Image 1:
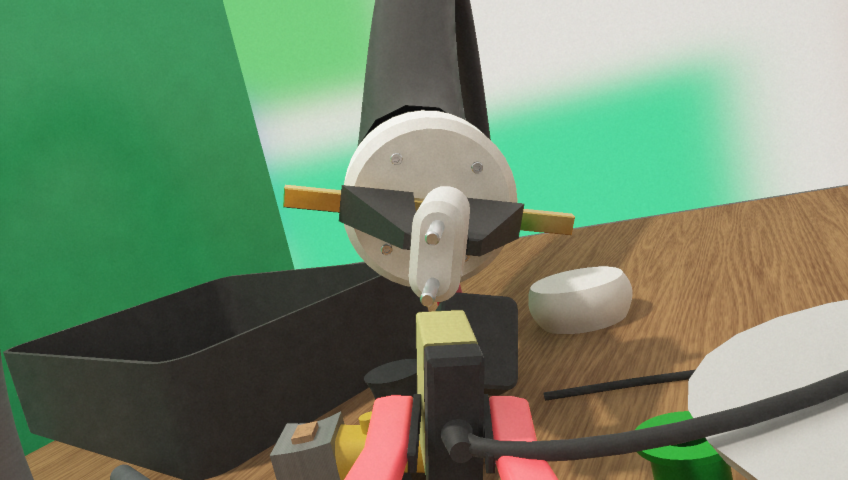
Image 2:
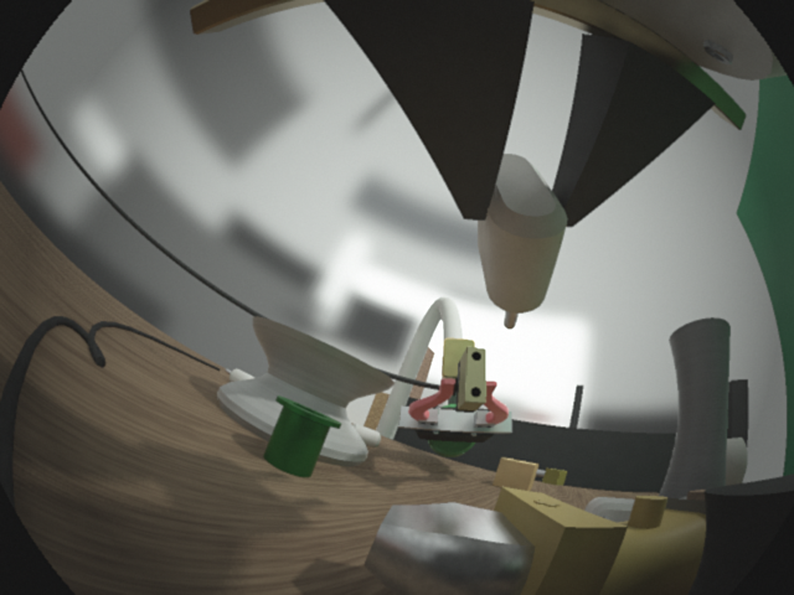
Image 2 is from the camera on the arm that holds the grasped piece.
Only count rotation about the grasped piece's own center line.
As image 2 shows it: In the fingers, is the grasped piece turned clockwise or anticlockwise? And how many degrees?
clockwise, 2 degrees
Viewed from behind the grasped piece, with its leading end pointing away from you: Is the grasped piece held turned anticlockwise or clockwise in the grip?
clockwise
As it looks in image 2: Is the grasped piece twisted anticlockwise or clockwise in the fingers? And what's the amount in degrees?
clockwise, 2 degrees
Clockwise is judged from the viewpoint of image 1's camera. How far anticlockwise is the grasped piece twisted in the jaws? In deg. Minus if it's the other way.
2
